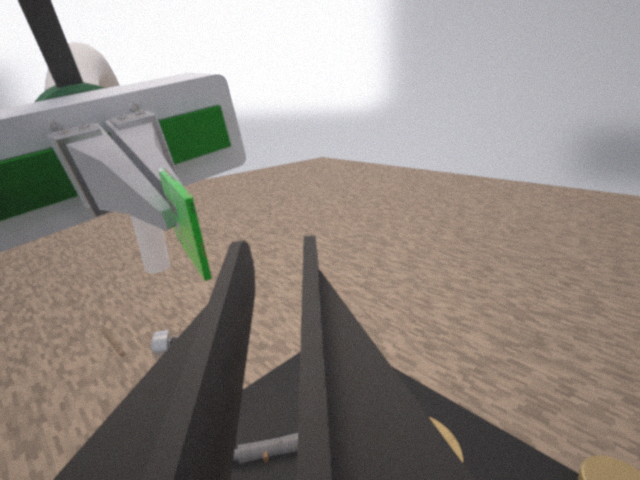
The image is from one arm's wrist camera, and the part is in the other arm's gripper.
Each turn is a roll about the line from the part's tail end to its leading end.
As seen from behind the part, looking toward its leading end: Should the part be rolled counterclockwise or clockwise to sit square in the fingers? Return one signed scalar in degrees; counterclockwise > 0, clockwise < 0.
-5.8
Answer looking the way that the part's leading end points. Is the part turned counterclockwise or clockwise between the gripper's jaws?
counterclockwise
